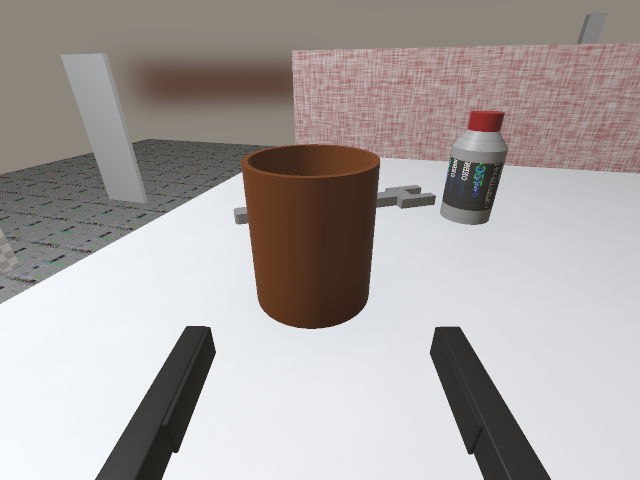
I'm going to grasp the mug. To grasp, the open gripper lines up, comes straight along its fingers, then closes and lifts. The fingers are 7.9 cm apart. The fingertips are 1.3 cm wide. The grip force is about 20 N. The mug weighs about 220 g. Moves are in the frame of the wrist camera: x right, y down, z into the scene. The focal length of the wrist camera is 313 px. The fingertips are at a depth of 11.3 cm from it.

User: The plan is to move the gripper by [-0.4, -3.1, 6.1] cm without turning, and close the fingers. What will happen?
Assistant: It slips out as the fingers close.
